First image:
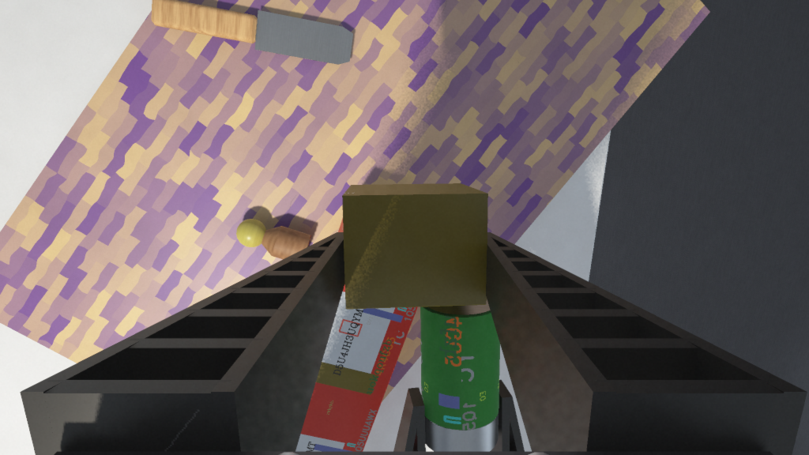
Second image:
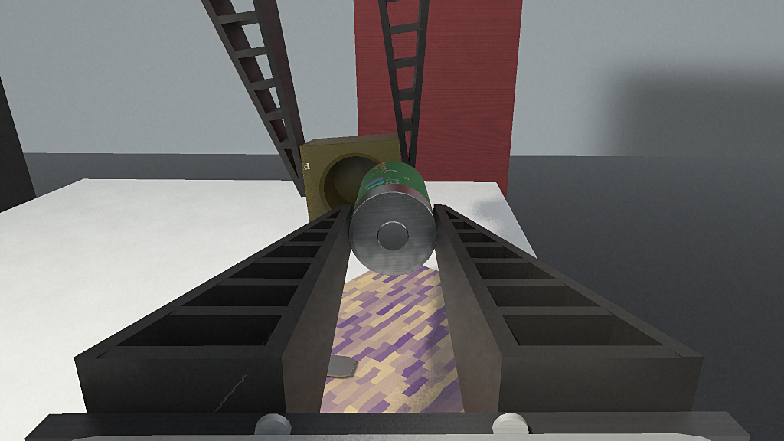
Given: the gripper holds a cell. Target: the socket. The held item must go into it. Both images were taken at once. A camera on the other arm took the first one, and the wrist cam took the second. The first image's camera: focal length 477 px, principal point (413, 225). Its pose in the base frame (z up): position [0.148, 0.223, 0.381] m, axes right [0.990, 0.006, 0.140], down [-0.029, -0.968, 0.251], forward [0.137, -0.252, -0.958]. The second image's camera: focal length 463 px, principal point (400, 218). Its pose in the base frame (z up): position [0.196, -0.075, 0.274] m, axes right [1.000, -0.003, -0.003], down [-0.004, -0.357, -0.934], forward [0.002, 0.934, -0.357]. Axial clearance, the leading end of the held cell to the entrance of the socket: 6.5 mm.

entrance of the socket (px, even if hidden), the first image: (415, 288)
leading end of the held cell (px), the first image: (460, 300)
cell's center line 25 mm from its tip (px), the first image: (460, 357)
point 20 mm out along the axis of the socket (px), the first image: (415, 335)
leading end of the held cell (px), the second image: (393, 193)
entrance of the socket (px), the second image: (356, 189)
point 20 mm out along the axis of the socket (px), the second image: (352, 198)
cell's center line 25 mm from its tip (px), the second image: (393, 207)
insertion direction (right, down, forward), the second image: [0.00, -0.26, 0.97]
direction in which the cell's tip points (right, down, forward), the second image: [-0.01, -0.30, 0.95]
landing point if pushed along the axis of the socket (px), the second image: (393, 191)
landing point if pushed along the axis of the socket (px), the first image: (460, 285)

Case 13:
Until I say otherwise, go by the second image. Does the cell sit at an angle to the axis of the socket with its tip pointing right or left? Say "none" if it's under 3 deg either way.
none

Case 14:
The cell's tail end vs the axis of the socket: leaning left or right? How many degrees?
1 deg right

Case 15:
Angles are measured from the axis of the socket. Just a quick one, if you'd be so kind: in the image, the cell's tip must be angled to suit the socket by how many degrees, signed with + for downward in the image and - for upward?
+3°
